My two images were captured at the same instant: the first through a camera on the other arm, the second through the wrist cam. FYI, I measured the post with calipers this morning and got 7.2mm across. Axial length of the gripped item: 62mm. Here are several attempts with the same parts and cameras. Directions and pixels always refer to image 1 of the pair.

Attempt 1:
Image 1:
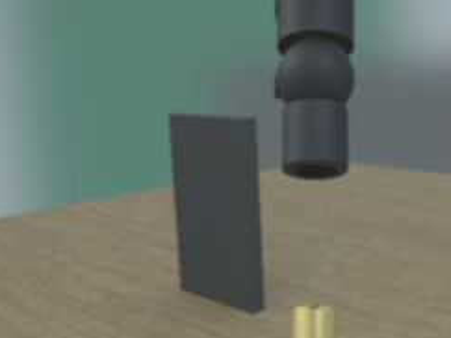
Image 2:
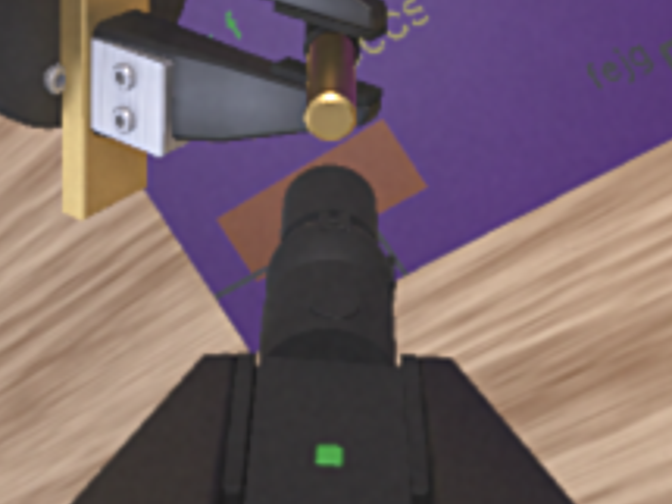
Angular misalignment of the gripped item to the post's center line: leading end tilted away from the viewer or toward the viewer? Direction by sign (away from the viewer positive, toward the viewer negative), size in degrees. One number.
0.0
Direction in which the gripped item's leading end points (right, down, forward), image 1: [0.00, 0.97, -0.25]

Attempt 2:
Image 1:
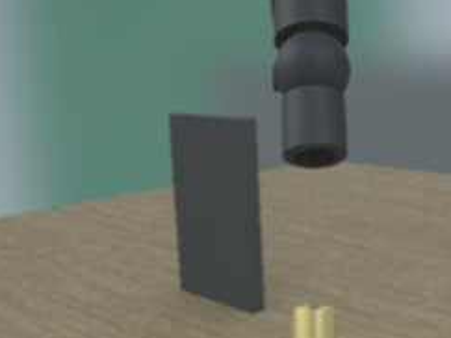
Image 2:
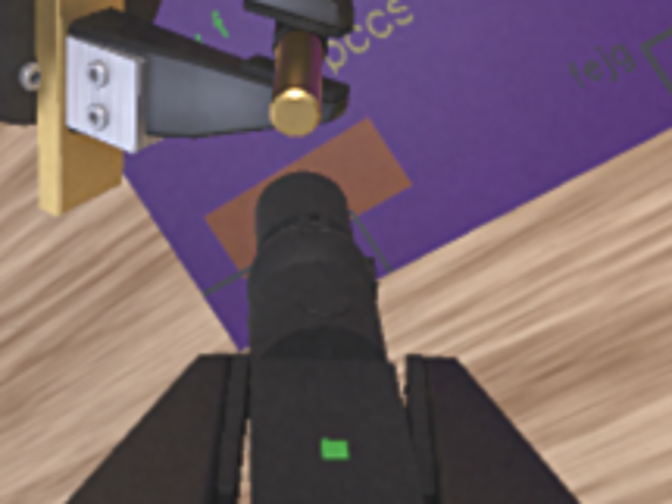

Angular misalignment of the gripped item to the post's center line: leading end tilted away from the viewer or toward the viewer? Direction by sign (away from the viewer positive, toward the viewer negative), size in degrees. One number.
-4.6
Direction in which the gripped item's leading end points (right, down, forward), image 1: [0.03, 0.95, -0.32]
